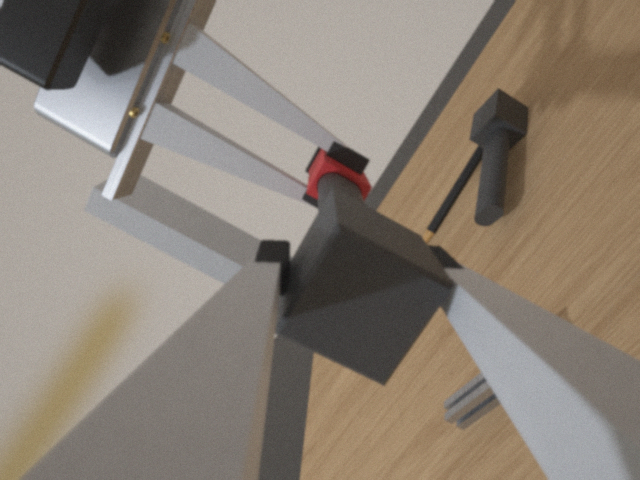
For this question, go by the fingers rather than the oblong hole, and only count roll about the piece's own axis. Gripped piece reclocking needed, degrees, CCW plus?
+26°

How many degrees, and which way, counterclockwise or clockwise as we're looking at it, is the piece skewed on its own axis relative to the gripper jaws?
26 degrees clockwise
